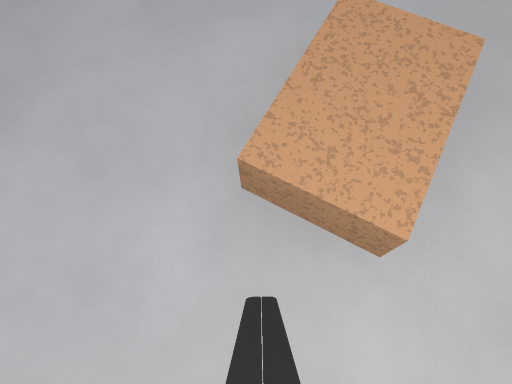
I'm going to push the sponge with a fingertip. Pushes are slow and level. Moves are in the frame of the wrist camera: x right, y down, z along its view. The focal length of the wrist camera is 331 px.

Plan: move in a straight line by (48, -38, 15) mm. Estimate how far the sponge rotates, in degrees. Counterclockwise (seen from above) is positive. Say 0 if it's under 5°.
15
